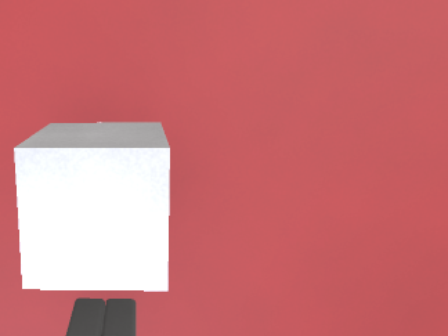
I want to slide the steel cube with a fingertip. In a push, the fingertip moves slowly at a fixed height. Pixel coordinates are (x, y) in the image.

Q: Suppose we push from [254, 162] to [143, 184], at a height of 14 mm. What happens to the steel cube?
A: It slides along with almost no turn.

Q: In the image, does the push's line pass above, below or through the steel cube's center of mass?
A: Through it

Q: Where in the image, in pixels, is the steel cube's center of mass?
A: [101, 194]
